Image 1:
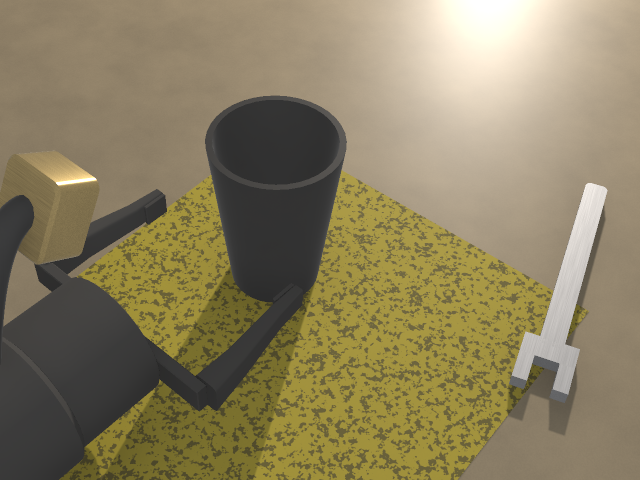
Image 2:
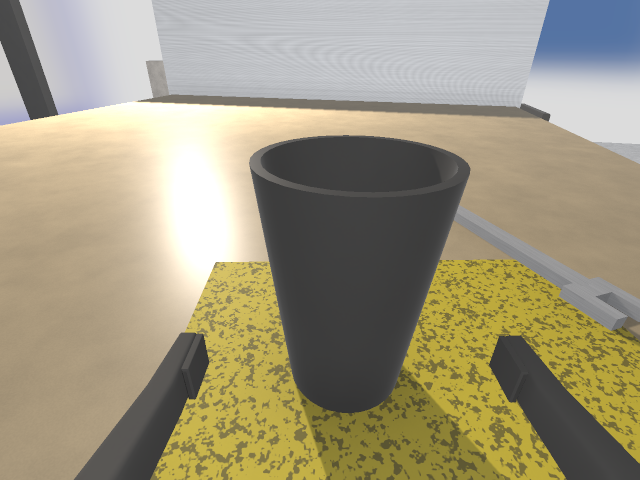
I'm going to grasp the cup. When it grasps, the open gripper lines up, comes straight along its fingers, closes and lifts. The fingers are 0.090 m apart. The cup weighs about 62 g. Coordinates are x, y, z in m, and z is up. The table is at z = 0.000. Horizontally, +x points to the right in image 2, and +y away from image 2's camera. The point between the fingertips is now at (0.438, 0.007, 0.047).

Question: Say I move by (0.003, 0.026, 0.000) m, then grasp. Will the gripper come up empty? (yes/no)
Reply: no

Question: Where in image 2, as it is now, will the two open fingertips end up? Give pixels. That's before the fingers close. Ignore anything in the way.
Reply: (233, 295) and (470, 297)

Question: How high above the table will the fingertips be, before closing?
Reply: 0.048 m

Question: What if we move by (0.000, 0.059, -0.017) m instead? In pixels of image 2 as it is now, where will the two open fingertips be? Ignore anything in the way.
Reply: (247, 281) and (430, 282)

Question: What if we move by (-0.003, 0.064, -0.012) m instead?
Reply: (241, 266) and (422, 267)

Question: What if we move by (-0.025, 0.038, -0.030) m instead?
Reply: (185, 331) and (383, 333)

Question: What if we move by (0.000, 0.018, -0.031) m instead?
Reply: (231, 368) and (454, 370)

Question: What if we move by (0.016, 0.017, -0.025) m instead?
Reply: (270, 361) and (499, 363)

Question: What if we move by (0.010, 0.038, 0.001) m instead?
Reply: (256, 275) and (476, 277)
